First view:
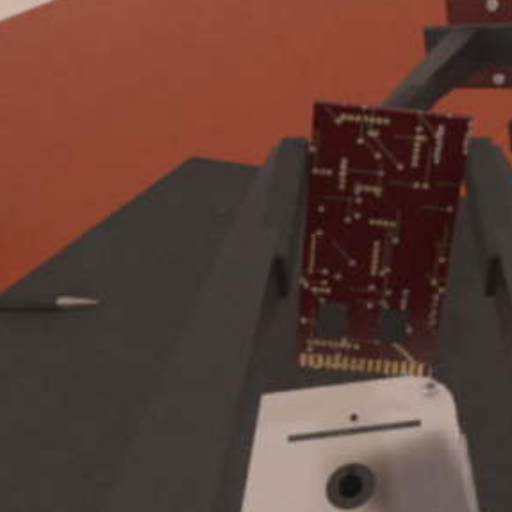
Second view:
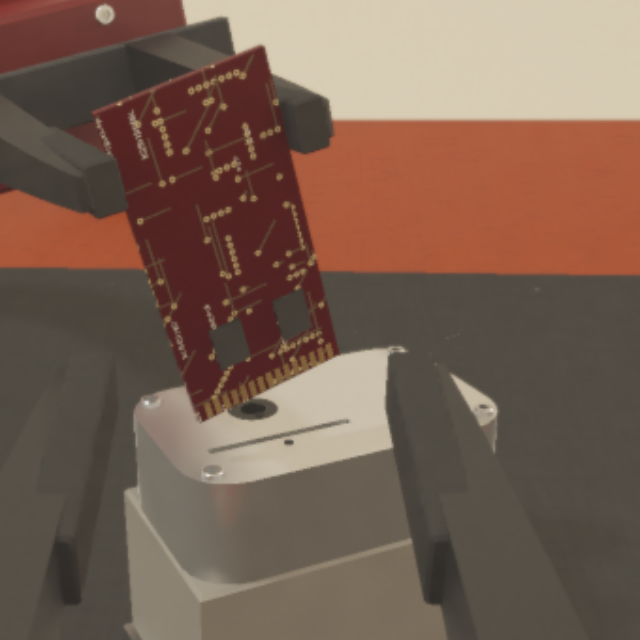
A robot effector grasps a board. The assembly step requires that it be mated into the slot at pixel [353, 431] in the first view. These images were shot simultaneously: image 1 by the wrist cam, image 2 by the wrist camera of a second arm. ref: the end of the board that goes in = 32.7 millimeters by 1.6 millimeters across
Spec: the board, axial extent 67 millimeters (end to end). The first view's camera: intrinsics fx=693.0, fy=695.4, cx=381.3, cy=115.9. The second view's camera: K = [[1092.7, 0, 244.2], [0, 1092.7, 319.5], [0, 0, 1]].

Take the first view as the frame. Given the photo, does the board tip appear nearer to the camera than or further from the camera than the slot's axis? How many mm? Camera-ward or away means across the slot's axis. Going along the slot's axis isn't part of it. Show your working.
The first view: leading end at (362, 370), slot at (353, 431)
The second view: leading end at (269, 387), slot at (280, 435)
Let g be the gap along the axis, d the offset away from the first view's camera, and s the offset to the right in the first view
s ≈ 5.9 mm
In the first view it looks 12.1 mm out along the axis: 0.67 g + 0.74 d - 0.02 s = 12.1
In the second view it looks 9.7 mm out along the axis: 0.89 g - 0.35 d - 0.29 s = 9.7
Solving: g = 14.2 mm, d = 3.6 mm
Answer: 3.6 mm further
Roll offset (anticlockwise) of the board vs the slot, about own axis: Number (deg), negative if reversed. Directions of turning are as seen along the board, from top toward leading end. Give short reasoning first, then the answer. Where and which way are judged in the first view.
Across its leading end, its midline runs from (294, 363) to (430, 376)
Matched to the slot, that would run from (294, 363) to (430, 376)
So it's rolled about 0°
Answer: 0
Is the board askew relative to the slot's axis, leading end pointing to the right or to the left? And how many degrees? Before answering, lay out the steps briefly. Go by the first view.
Leading end at (362, 370)
50 mm back along its center line: (384, 183)
If it were straight, that would be at (317, 194)
The difference has a component of 68.1 px to the right
At about 4.71 px/mm, that's 68.1 / 4.71 = 14.5 mm
Its top leans asin(14.5 / 50) = 17° that way, so its leading end points to the left
Answer: 17° left
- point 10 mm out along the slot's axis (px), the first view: (345, 401)
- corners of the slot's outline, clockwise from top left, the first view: (287, 435), (420, 419), (420, 426), (286, 442)
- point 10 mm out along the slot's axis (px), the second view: (280, 393)
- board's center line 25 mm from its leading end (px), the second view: (239, 284)
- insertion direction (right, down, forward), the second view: [0.02, 0.93, 0.36]
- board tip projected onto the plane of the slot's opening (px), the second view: (270, 450)
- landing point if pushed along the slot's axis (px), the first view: (373, 412)
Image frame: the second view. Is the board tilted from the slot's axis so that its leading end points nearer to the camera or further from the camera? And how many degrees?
11° further
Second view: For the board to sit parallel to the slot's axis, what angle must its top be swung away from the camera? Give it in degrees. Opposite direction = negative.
11
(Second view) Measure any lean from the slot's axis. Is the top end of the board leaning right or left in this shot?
Left.
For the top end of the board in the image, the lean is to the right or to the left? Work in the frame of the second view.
left
